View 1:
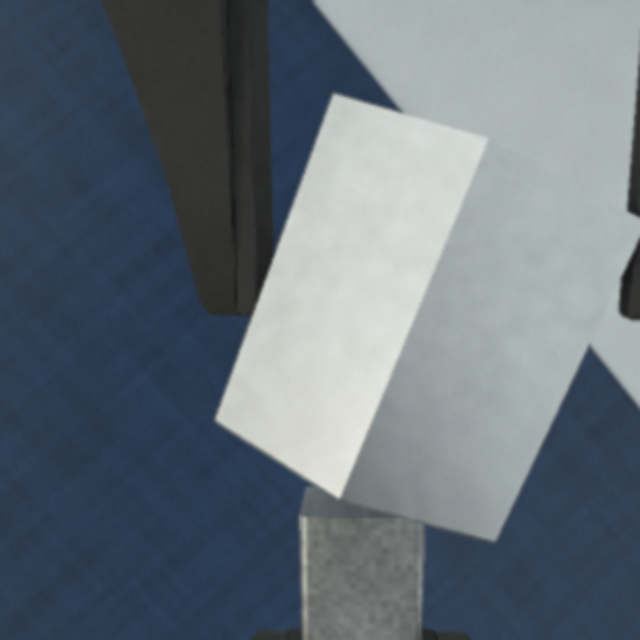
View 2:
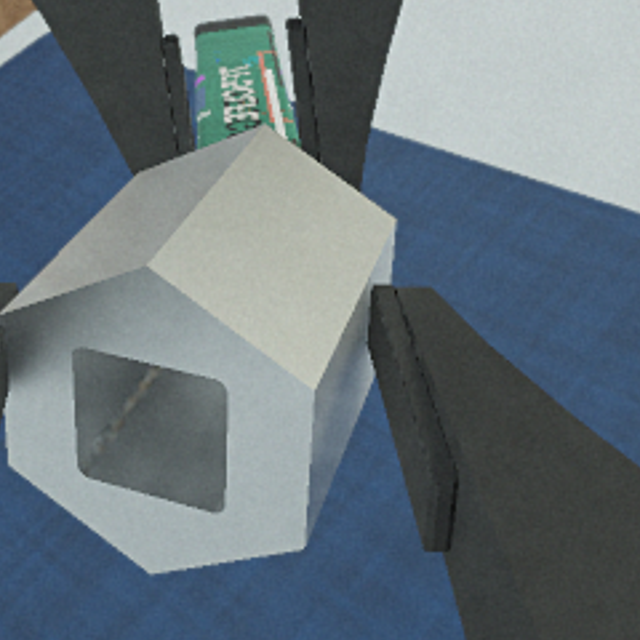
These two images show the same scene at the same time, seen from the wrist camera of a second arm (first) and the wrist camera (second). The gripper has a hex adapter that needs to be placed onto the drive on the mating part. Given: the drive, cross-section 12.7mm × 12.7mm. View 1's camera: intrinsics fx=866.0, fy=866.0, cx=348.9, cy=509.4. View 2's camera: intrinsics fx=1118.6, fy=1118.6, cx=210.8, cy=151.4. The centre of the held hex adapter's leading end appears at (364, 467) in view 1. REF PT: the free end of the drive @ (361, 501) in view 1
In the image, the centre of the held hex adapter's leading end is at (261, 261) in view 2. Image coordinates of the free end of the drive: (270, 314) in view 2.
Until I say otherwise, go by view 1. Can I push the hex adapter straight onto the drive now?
Not yet. Swing the hex adapter's tail end 22° left, pivoting on its leading end. Turn it 9° counterclockwise, as seen from its tail end. Move the hex adapter 9.7 mm farther from the camera. Then guide it straight on.
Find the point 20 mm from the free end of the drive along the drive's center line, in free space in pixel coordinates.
(362, 310)
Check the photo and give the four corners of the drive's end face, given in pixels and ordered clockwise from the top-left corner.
(305, 486), (416, 486), (425, 517), (299, 517)
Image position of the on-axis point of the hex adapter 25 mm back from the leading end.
(473, 208)
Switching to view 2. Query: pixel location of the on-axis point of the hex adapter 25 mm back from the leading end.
(164, 407)
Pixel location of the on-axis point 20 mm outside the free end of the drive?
(285, 425)
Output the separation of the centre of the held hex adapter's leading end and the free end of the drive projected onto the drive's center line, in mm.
5.9 mm
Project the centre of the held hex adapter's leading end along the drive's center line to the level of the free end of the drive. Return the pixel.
(257, 234)
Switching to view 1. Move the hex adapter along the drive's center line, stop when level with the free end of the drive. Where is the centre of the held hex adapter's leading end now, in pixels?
(364, 527)
